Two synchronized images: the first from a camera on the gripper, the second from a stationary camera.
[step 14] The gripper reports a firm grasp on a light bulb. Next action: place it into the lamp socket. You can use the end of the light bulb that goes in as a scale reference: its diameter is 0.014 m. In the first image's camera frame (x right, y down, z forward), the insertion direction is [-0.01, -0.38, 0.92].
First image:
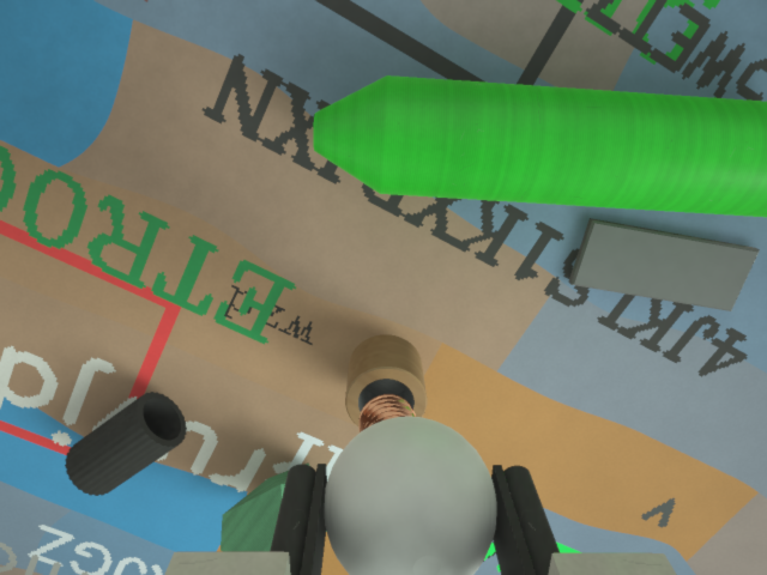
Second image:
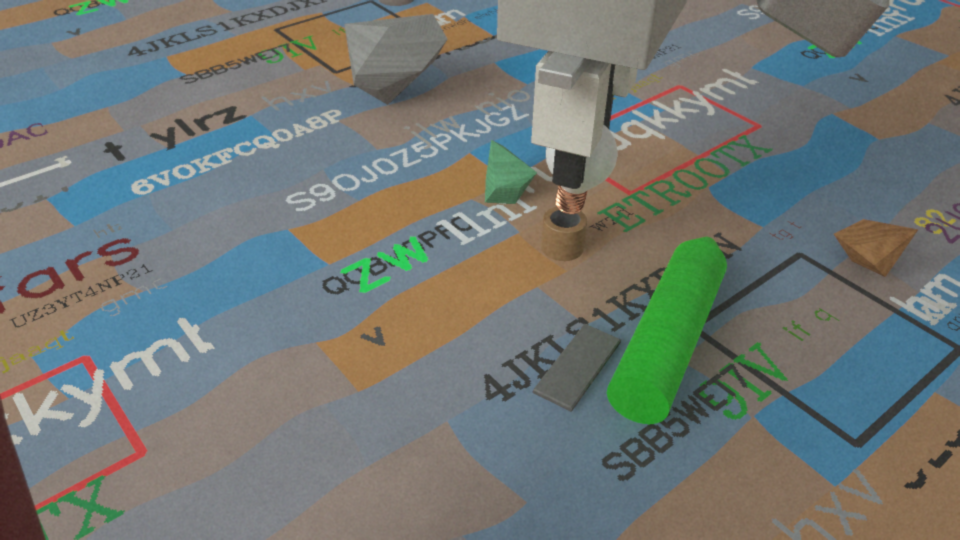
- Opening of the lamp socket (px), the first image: (386, 403)
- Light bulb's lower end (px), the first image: (386, 419)
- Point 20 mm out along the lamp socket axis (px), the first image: (387, 454)
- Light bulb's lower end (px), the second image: (569, 204)
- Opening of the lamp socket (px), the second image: (565, 218)
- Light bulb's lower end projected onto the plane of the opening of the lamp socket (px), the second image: (567, 219)
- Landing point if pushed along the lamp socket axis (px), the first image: (386, 398)
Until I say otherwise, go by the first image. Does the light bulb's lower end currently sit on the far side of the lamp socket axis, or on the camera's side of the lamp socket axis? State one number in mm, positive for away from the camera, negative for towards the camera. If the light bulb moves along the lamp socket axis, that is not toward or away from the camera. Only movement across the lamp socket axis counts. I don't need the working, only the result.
-1.3
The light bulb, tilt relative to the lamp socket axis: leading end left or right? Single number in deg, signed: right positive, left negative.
-7
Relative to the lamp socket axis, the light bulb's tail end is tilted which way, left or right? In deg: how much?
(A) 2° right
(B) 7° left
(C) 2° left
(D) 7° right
D
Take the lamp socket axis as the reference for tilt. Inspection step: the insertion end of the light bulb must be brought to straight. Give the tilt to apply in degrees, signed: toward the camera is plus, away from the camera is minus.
7°
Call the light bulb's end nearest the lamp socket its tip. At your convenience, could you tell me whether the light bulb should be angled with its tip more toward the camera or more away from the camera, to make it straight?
Toward
